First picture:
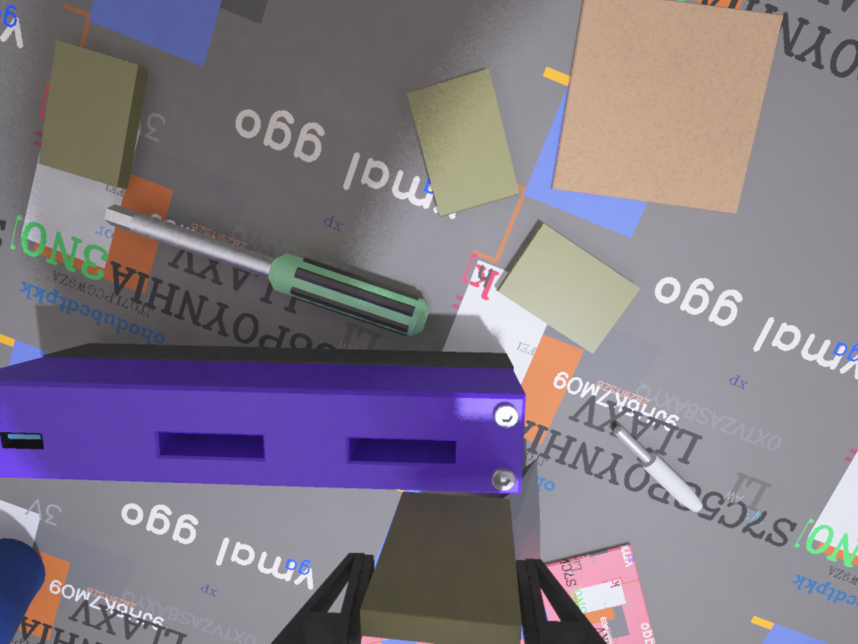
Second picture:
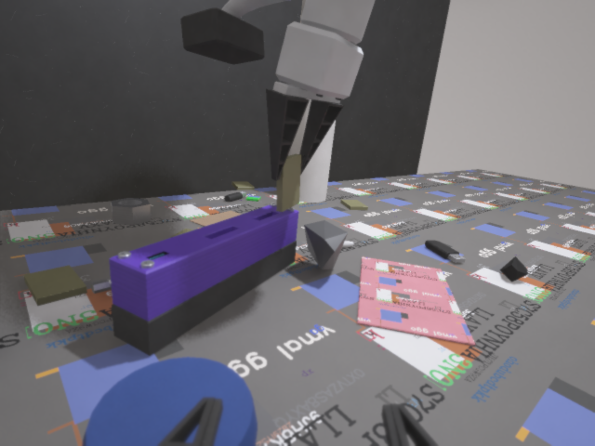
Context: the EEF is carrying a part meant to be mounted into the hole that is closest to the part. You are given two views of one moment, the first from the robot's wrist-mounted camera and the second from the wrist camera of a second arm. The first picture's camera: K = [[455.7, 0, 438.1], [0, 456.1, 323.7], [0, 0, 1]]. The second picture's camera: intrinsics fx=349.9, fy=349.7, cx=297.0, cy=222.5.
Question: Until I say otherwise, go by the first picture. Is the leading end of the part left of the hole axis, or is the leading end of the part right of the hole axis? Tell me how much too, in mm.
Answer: 16.2 mm right

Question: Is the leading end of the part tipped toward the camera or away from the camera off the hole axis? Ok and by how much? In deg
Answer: 0.5° away

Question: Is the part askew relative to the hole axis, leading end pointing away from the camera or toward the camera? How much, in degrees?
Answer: 0.5° away

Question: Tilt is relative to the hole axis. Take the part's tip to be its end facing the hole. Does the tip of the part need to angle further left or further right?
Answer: Further left

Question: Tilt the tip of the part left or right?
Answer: Left

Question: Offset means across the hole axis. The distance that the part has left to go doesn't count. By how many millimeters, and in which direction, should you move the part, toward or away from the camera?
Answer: 10.2 mm toward the camera

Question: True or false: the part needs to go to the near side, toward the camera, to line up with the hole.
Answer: True
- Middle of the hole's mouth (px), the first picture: (402, 451)
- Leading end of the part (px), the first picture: (455, 504)
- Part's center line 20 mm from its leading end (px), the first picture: (449, 550)
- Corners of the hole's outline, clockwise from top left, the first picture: (348, 438), (456, 441), (455, 465), (348, 461)
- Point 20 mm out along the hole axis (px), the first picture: (393, 488)
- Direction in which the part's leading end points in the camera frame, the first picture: [0.11, -0.14, 0.98]
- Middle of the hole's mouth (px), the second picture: (266, 215)
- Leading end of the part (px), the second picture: (288, 207)
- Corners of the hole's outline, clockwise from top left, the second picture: (252, 218), (272, 210), (279, 212), (259, 220)
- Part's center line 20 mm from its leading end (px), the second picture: (288, 184)
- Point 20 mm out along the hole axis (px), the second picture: (267, 191)
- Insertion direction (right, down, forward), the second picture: [-0.09, 0.95, 0.30]
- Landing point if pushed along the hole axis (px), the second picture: (287, 214)
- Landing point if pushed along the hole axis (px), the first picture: (455, 491)
